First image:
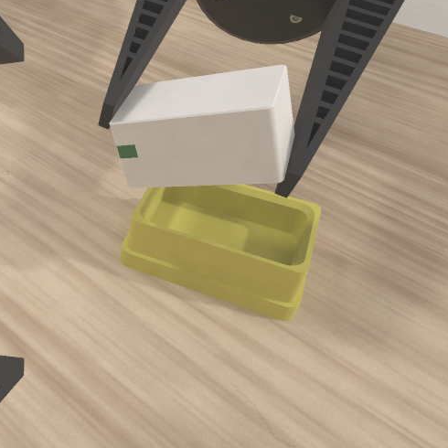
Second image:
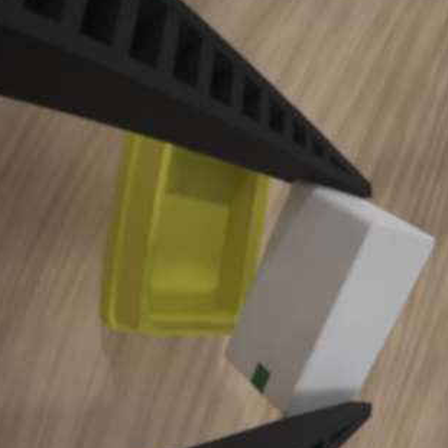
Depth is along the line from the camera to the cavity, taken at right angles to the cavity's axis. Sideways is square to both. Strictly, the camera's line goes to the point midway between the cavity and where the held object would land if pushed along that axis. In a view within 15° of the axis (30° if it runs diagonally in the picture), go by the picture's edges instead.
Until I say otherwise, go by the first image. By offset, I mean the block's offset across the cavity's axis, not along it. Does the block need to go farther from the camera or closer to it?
Farther from the camera, by 9.0 mm.
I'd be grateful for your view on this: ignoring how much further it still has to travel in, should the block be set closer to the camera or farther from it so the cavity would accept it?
farther
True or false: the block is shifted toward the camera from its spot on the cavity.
True
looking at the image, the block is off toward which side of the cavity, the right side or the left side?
the left side
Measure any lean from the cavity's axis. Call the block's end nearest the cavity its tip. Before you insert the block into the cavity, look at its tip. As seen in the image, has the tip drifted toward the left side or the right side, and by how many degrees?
The right side, 21 degrees
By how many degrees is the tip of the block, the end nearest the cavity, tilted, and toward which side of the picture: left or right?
21° to the right
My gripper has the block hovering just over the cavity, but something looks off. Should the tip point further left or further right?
Further left.
